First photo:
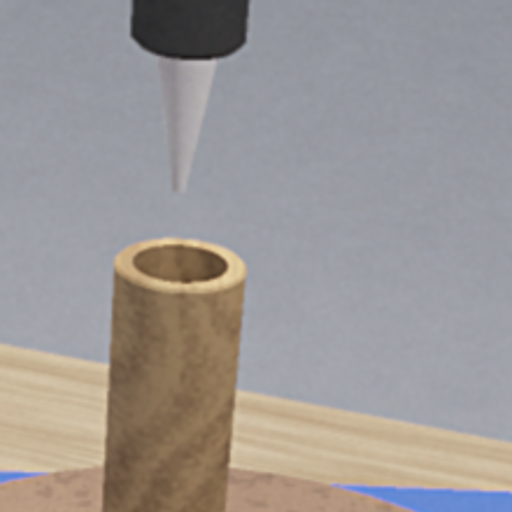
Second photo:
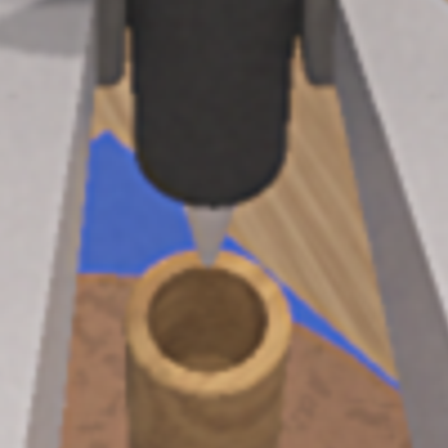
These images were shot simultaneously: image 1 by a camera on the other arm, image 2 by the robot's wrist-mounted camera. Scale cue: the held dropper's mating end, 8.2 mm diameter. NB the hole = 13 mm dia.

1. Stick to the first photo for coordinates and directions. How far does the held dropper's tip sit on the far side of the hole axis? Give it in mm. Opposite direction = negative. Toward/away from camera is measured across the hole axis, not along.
0.7
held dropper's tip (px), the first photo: (178, 190)
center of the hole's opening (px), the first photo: (180, 263)
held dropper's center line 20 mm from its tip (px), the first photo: (188, 40)
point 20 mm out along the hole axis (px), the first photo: (190, 119)
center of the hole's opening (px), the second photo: (207, 318)
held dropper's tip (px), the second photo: (208, 258)
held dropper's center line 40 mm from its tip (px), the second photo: (212, 15)
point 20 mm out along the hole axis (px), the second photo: (210, 214)
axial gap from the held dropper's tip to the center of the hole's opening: 10.0 mm
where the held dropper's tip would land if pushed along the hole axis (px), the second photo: (206, 309)
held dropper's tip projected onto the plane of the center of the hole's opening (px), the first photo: (173, 261)
